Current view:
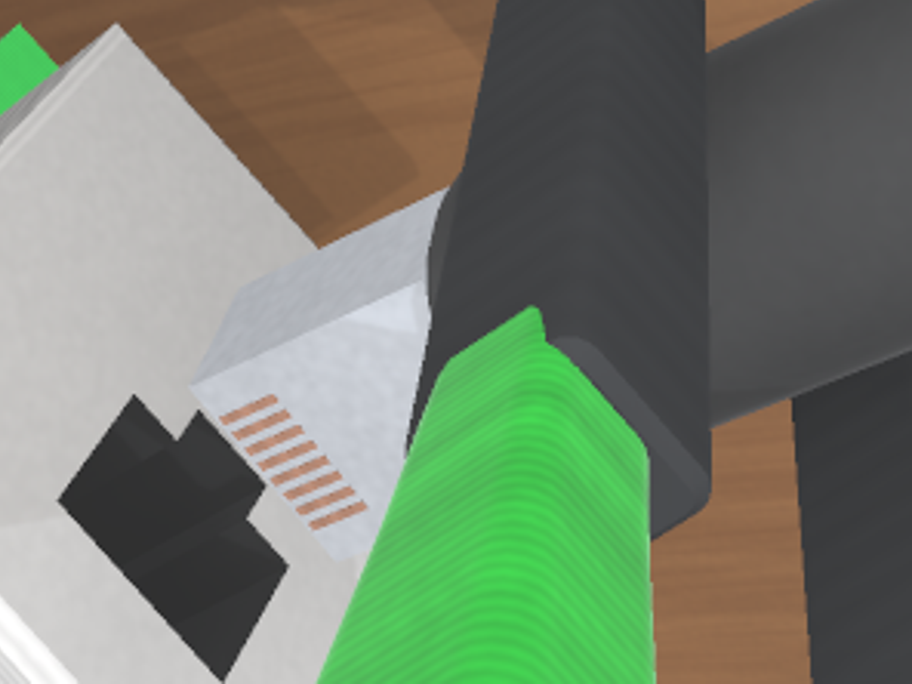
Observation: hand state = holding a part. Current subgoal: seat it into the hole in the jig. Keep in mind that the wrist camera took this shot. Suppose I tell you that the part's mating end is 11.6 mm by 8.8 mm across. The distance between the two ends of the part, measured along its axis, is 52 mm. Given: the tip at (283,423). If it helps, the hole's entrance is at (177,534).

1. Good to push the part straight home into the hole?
Not yet. Swing the part's rear end 5° up in the image and 9° toward the camera, pivoting on its tip. Roll it 5° clockwise, as seen from its rear end. Move the part 2.1 mm down in the image and 2.2 mm toward the camera. Then slide it straight in.
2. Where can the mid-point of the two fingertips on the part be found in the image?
(745,155)
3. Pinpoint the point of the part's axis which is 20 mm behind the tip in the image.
(605,281)
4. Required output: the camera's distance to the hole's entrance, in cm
11.0 cm
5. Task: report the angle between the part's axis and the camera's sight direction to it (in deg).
50
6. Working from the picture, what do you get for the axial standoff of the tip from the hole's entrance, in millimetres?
7.7
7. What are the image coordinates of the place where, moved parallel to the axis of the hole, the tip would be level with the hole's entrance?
(192,475)
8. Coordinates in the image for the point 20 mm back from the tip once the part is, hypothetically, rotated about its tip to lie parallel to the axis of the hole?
(555,266)
